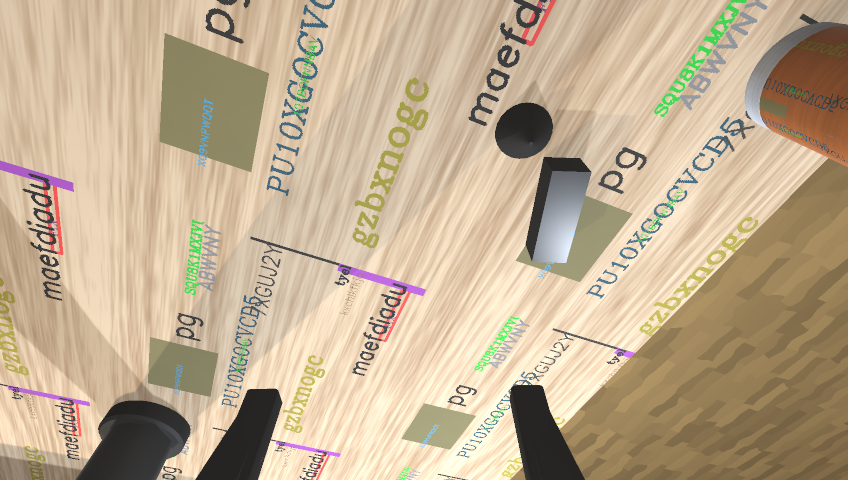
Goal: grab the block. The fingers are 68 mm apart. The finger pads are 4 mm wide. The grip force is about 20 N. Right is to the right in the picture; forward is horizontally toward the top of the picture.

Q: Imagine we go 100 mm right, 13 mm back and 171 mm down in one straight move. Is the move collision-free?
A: Yes
